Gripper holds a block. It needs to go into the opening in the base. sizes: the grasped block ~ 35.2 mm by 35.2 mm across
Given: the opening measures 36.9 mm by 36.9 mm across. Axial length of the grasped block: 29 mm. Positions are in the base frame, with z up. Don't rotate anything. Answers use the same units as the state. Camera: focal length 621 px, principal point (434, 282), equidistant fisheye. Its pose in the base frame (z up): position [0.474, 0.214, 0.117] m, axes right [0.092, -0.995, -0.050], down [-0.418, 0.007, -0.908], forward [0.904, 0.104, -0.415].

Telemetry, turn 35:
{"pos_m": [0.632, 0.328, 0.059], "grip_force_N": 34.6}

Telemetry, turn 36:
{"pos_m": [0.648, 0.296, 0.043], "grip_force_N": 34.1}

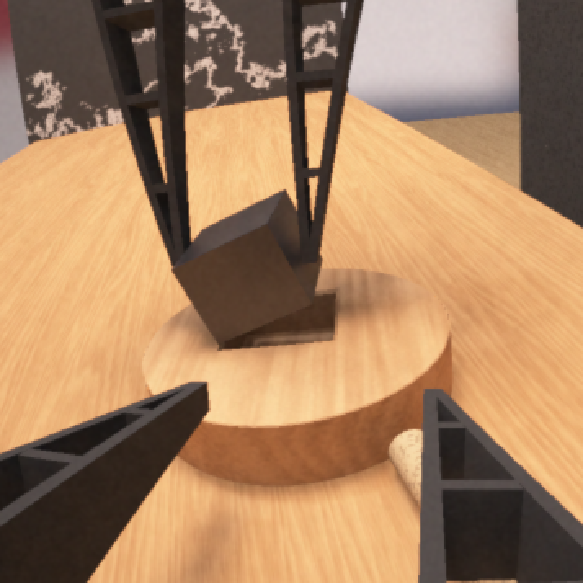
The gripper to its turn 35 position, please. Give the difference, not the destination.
[-0.016, 0.032, 0.016]
